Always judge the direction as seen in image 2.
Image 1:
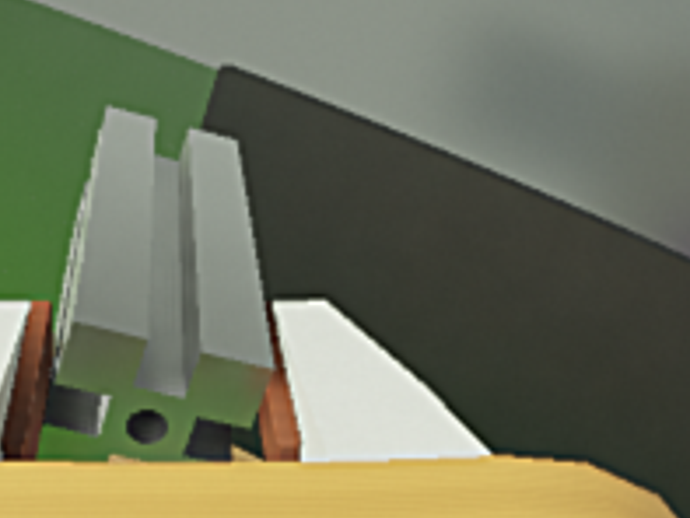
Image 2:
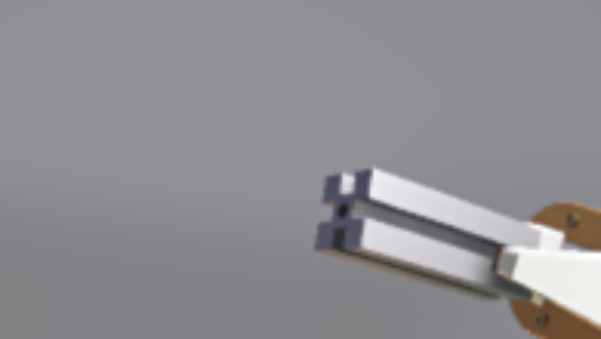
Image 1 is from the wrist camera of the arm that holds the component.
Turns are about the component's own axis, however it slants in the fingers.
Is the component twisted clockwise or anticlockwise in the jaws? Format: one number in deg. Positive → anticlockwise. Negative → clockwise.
+15
